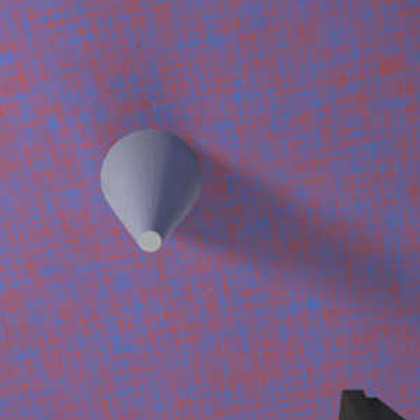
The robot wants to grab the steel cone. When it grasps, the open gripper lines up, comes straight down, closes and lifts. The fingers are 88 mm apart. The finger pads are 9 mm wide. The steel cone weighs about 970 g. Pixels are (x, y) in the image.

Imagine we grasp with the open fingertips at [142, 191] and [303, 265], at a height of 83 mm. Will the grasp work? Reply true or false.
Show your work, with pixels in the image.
Way in: clear.
The fingers overlap it by 7 mm from their tips.
They only catch its edge, so the first finger pushes it aside.
Answer: false
